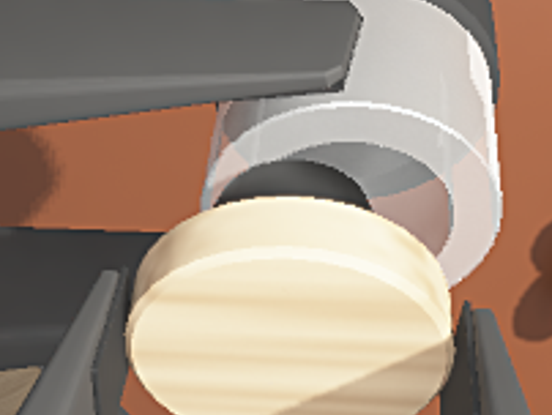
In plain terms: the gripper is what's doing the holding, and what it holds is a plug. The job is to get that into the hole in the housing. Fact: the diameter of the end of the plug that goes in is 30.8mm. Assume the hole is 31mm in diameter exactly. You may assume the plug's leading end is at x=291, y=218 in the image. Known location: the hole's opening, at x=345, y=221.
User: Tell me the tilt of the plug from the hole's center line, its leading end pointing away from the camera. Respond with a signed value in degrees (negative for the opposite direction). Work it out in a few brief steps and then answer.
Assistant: Leading end at x=291, y=218
20 mm back along its center line: x=286, y=320
If it were straight, that would be at x=281, y=320
The difference has a component of 0.5 px toward the camera
At about 4.59 px/mm, that's 0.5 / 4.59 = 0.1 mm
Its back end leans asin(0.1 / 20) = 0° that way
Answer: 0
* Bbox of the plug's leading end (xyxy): [215, 159, 370, 269]
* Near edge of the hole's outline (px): x=354, y=141
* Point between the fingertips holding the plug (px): x=286, y=328
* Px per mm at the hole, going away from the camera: 4.8
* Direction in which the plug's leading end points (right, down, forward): [0.14, -0.77, 0.62]
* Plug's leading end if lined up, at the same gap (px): x=345, y=224
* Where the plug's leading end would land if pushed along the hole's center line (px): x=291, y=215
